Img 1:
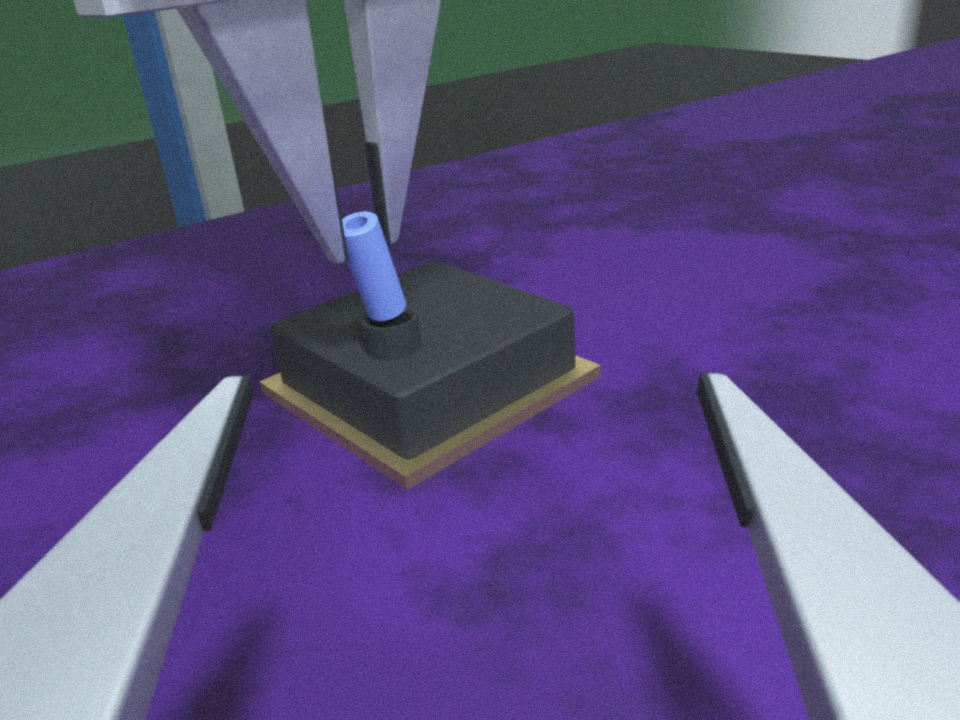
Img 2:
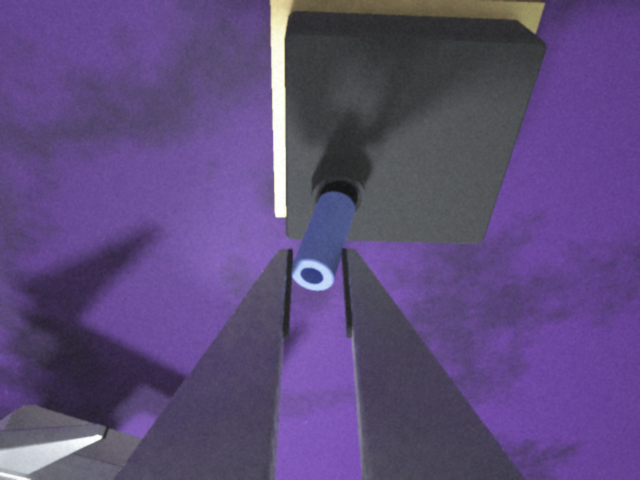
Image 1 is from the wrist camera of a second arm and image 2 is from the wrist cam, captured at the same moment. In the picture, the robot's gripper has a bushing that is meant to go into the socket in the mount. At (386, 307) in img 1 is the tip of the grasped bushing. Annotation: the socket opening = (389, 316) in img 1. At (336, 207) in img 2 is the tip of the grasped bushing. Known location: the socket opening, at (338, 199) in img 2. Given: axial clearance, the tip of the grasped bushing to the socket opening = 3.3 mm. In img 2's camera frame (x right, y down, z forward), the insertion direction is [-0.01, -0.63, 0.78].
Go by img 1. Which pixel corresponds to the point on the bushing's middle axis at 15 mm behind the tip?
(371, 266)
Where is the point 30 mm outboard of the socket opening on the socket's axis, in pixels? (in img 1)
(375, 219)
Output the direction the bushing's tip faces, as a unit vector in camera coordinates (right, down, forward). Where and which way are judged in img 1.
[0.20, 0.73, 0.65]
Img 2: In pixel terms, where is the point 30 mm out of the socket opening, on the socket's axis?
(343, 263)
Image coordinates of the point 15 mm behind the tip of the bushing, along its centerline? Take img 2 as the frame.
(324, 239)
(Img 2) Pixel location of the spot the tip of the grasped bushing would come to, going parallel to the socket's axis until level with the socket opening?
(335, 201)
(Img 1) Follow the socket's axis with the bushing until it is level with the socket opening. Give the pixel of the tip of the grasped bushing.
(388, 318)
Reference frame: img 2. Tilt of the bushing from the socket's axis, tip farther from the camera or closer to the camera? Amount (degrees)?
3° closer
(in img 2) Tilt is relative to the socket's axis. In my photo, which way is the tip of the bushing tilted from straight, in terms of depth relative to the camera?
Toward the camera
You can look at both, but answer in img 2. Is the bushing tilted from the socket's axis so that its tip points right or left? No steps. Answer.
right
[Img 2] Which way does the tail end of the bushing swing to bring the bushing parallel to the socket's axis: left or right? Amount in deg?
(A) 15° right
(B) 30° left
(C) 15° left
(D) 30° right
A
